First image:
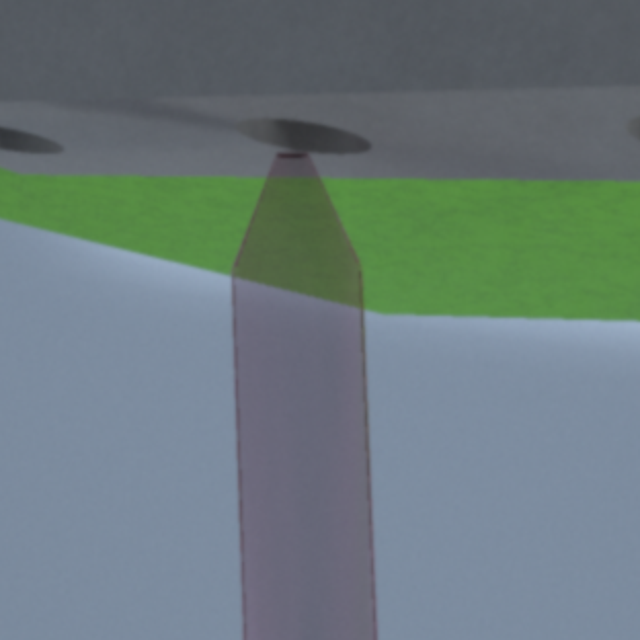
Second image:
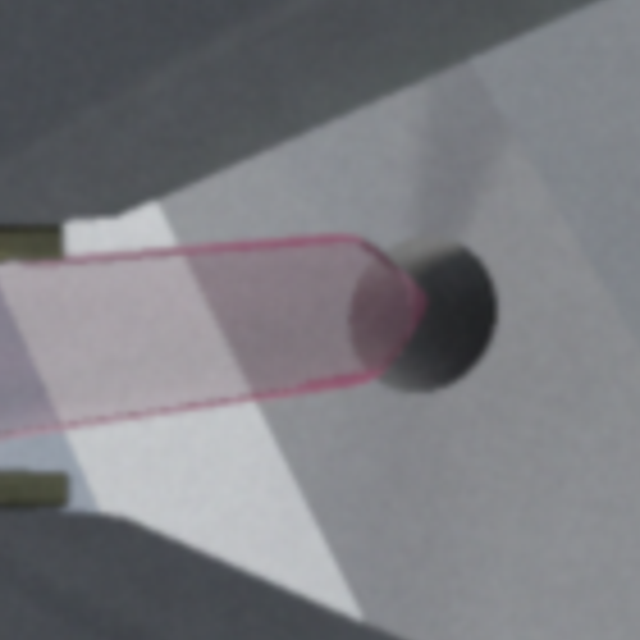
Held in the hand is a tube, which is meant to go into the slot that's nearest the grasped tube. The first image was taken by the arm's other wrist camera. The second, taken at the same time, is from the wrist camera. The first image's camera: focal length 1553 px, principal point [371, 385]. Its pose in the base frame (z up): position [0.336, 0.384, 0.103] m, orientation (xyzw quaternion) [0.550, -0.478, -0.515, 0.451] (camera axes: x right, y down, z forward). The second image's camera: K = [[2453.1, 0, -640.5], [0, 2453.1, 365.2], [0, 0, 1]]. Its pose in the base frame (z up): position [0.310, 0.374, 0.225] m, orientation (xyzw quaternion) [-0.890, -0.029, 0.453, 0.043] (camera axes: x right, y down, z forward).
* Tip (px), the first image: [292, 154]
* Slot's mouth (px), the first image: [303, 137]
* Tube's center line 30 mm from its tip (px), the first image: [307, 565]
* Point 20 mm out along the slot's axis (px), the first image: [265, 406]
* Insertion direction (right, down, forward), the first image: [0.14, -0.99, 0.06]
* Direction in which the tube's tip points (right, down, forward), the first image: [-0.04, -0.99, 0.10]
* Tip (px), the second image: [408, 302]
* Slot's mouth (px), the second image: [421, 314]
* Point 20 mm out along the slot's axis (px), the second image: [234, 275]
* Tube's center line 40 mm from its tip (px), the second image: [21, 347]
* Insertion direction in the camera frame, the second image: [0.80, 0.10, 0.59]
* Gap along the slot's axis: 1.4 mm
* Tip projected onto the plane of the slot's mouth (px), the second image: [420, 304]
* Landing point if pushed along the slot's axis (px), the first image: [294, 136]
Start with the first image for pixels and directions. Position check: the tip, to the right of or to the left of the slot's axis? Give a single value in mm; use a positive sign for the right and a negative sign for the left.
-0.6
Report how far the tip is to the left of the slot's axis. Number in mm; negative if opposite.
0.6
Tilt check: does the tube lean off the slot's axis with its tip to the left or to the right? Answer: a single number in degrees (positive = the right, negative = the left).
-10
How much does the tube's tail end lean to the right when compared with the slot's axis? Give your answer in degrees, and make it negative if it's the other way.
10
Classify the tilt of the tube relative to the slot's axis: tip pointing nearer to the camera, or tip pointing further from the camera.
Further
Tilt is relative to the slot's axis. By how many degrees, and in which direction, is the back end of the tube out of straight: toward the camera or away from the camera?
3°, toward the camera
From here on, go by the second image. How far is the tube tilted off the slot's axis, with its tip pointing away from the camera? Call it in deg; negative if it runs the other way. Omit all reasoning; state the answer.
4
